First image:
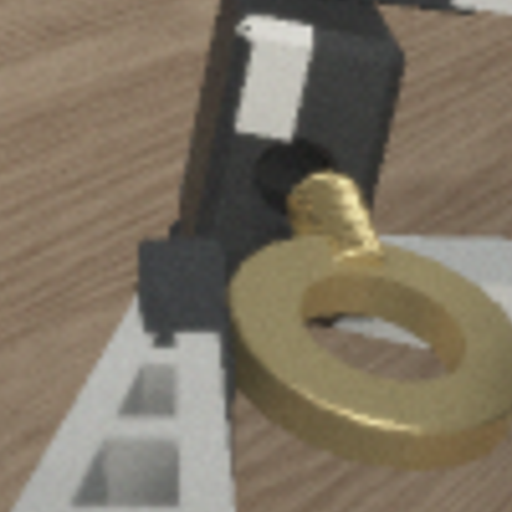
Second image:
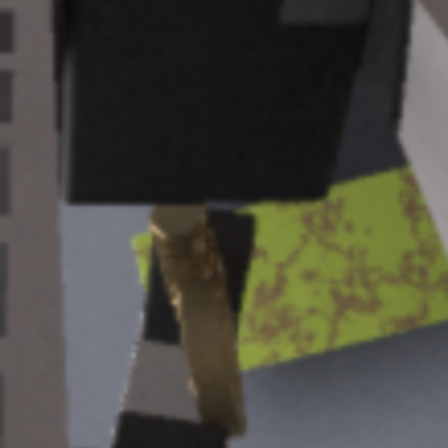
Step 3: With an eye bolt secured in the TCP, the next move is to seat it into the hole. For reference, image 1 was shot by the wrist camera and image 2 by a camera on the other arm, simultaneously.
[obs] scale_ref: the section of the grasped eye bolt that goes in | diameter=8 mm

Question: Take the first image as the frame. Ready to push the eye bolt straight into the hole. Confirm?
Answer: No. Tilt the eye bolt's tail end 3 degrees left and 18 degrees closer to the camera, pivoting on its leading end. Move the eye bolt 2.3 mm left. Then slide it straight in.
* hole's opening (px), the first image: (296, 183)
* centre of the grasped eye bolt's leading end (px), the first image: (323, 202)
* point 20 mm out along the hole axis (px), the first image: (310, 242)
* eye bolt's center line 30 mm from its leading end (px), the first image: (391, 387)
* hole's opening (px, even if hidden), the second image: (191, 156)
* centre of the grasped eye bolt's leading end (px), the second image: (177, 213)
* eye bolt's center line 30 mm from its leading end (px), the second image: (217, 363)
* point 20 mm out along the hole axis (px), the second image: (178, 249)
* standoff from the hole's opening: 9.3 mm
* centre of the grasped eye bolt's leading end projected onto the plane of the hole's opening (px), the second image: (182, 168)
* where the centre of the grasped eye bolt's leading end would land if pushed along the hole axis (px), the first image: (316, 176)

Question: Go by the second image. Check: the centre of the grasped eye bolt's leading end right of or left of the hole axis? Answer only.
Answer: left
